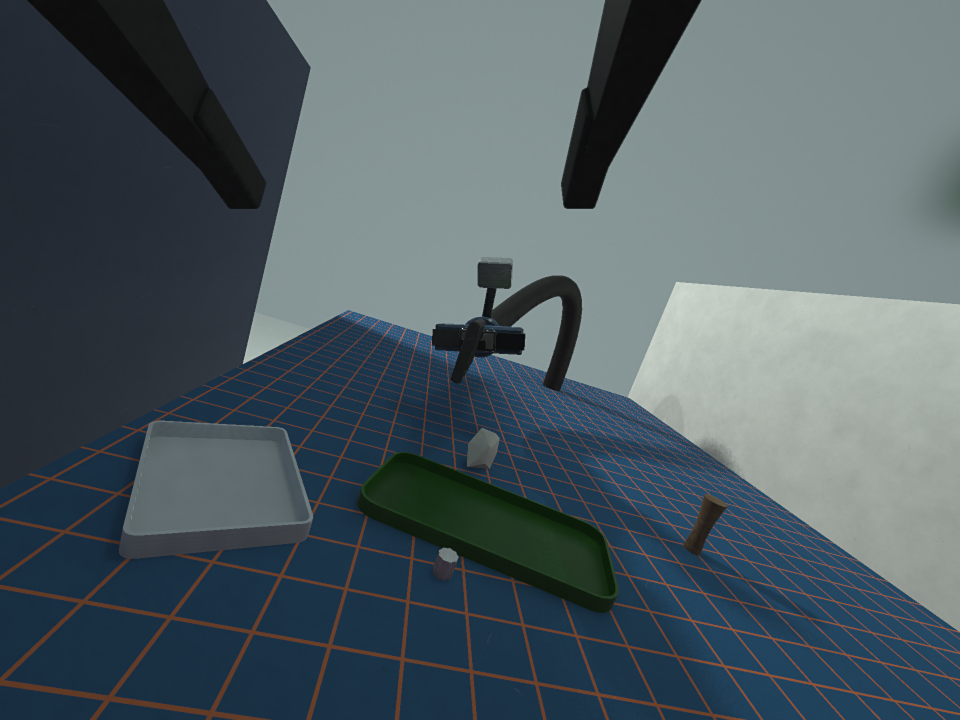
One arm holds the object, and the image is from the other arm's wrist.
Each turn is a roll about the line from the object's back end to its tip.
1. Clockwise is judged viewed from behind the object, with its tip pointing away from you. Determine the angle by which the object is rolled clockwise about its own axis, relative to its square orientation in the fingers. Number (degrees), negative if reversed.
-16
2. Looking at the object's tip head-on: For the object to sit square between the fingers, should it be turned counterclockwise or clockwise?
Counterclockwise
